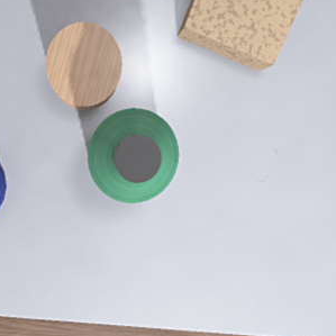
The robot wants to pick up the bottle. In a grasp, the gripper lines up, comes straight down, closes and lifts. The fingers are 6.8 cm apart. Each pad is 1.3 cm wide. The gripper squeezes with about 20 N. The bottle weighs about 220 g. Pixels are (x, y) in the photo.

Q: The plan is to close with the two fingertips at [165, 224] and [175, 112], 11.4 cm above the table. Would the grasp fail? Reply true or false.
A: true
